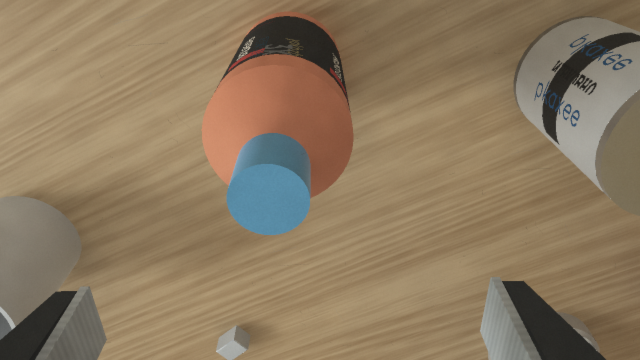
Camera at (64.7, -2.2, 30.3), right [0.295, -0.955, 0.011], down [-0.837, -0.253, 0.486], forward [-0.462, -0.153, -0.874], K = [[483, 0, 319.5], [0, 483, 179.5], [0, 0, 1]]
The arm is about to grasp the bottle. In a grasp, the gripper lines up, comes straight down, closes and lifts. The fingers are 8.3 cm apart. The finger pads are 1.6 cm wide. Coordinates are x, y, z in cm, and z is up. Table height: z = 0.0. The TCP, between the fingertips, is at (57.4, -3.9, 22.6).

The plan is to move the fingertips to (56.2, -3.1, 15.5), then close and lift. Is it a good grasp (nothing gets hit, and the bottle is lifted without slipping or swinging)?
Yes.
